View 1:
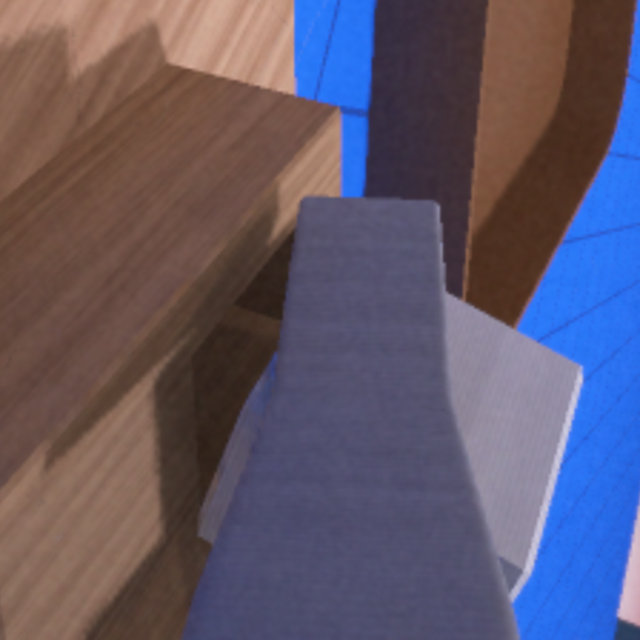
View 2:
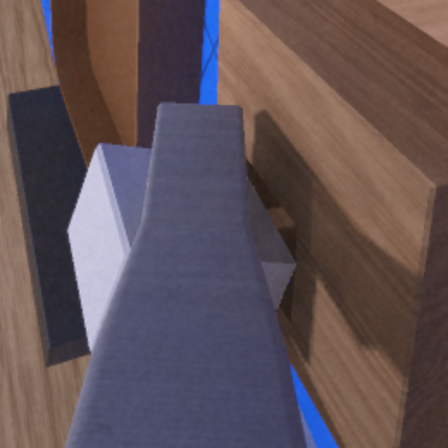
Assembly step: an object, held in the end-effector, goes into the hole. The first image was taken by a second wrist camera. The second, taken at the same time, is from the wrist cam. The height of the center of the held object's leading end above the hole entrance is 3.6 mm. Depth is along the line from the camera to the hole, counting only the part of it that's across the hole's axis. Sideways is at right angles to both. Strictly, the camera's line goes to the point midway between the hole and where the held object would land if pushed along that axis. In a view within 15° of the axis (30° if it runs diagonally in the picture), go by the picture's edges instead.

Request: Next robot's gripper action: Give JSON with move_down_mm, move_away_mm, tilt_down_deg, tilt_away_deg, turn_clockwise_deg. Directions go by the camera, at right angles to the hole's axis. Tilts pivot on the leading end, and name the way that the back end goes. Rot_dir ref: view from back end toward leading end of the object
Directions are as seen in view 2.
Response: {"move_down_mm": -4.0, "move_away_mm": 2.4, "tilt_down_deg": 15, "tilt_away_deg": 11, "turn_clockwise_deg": -2}
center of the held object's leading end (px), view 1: [273, 375]
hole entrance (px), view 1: [263, 343]
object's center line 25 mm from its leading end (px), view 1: [503, 508]
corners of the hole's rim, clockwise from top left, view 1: [319, 196], [320, 334], [200, 509], [191, 355]
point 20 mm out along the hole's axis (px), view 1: [445, 407]
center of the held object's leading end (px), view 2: [249, 250]
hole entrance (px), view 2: [257, 221]
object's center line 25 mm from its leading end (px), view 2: [107, 242]
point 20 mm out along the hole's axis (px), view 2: [147, 251]
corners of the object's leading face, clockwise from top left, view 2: [241, 165], [296, 264], [259, 349], [211, 239]
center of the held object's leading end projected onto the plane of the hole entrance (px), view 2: [268, 245]
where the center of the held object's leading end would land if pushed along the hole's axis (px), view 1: [241, 364]
